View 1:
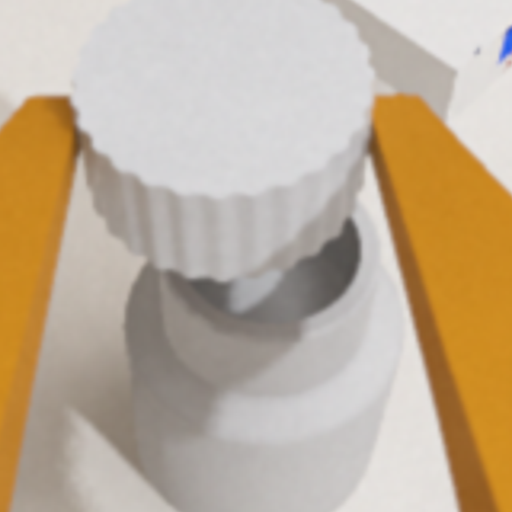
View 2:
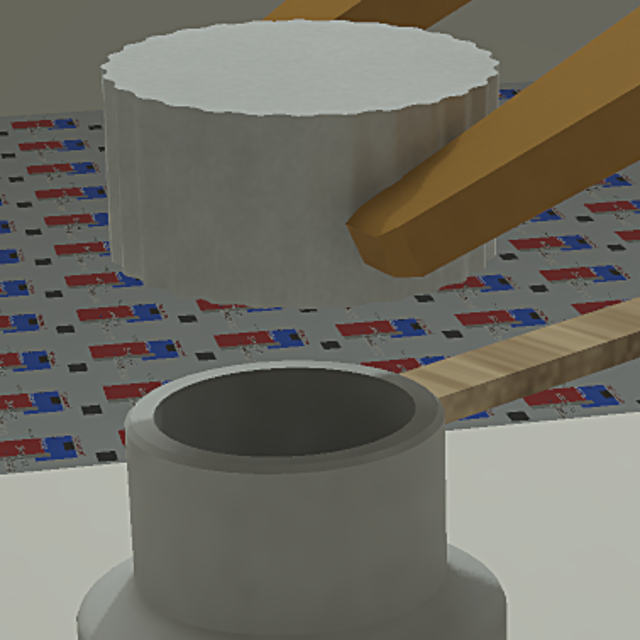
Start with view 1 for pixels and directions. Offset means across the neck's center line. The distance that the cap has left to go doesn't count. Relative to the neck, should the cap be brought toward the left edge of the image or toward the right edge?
It should be brought toward the right edge.
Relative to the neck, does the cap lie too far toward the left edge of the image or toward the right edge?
It lies too far toward the left edge.
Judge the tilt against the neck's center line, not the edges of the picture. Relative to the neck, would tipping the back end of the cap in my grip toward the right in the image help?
Yes
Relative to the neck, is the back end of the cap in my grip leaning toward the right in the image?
No
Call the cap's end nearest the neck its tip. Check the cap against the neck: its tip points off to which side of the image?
Right
